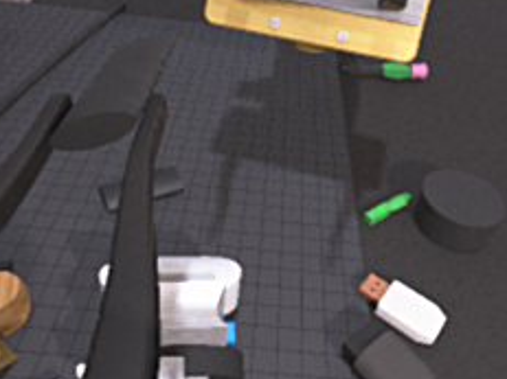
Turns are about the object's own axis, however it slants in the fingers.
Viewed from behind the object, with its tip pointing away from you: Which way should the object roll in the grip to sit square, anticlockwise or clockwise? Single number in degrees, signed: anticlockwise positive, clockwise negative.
-19.1
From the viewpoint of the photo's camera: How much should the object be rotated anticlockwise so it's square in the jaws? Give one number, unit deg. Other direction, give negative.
-19.1
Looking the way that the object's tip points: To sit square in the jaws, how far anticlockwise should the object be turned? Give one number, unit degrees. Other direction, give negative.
-19.1
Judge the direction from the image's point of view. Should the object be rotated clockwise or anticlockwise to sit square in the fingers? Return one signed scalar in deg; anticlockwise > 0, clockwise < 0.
-19.1
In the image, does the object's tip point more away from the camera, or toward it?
away
